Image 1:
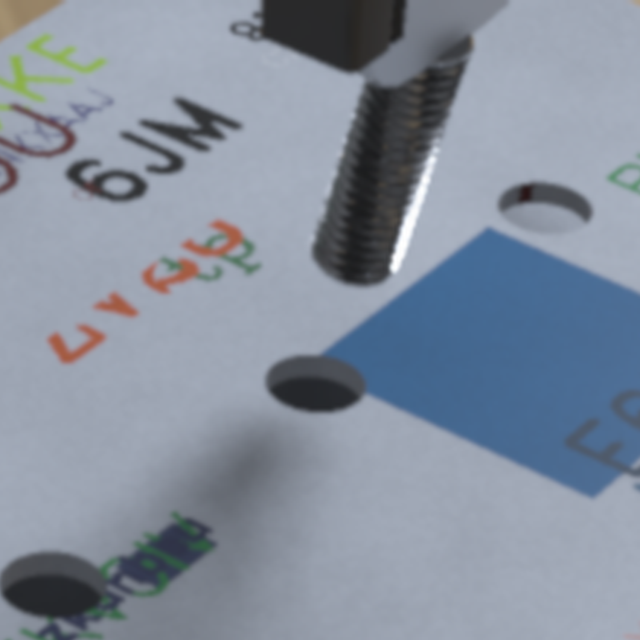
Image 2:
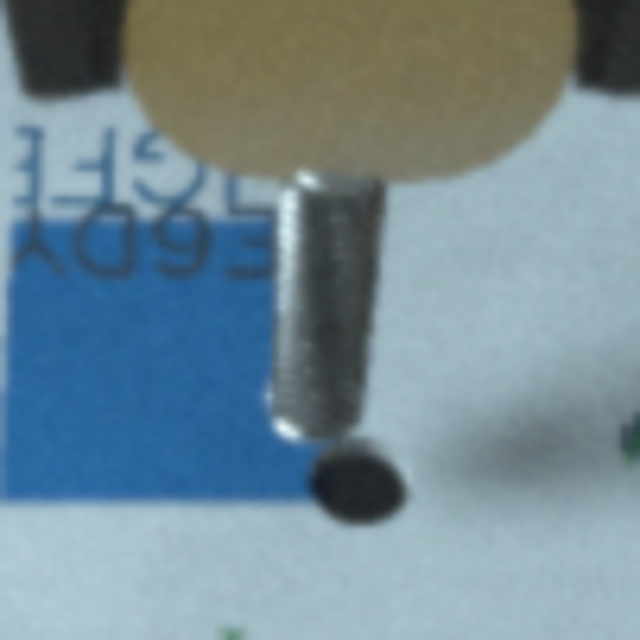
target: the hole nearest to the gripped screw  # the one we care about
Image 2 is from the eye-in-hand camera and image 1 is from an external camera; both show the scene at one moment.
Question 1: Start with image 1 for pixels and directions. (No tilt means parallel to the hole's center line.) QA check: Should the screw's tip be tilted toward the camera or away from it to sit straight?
The tip should be tilted 8.1° toward the camera.

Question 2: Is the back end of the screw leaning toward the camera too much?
Yes

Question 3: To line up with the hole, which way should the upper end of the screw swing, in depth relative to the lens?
Away from the lens

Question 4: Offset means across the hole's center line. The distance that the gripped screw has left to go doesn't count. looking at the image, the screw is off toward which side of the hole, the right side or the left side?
the right side

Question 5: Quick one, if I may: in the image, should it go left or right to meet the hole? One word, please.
left

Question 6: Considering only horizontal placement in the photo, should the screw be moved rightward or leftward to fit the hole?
It should be moved leftward.

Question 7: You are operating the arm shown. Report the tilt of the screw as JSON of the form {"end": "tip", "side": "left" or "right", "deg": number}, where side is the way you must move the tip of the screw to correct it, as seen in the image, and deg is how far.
{"end": "tip", "side": "right", "deg": 10.1}

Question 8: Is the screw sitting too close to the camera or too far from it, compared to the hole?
Too far

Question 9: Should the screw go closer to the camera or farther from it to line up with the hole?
Closer
